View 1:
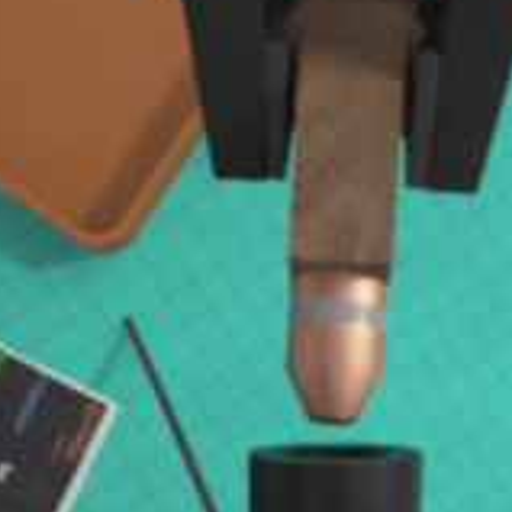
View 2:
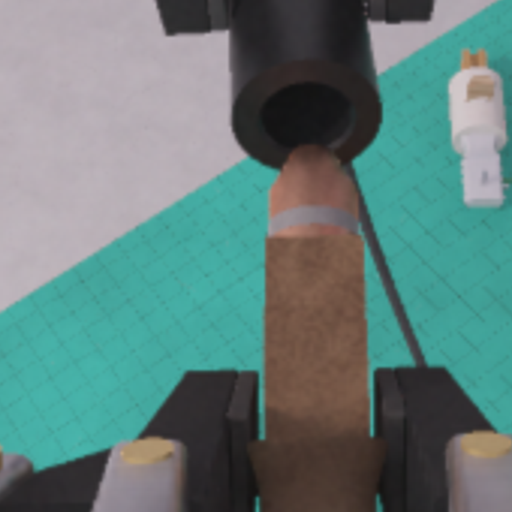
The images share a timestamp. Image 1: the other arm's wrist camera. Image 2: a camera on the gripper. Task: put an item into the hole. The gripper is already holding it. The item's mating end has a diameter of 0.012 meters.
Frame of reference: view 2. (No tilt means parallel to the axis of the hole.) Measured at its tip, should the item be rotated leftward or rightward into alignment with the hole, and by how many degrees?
Leftward, 4°
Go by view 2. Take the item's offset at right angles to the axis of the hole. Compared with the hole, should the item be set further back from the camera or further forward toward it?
Further forward
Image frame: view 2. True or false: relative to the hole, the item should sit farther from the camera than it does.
False
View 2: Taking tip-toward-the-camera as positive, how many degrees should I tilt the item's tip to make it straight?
-15 degrees
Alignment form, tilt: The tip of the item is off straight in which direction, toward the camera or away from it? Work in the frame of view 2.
The tip is off straight by 15° toward the camera.
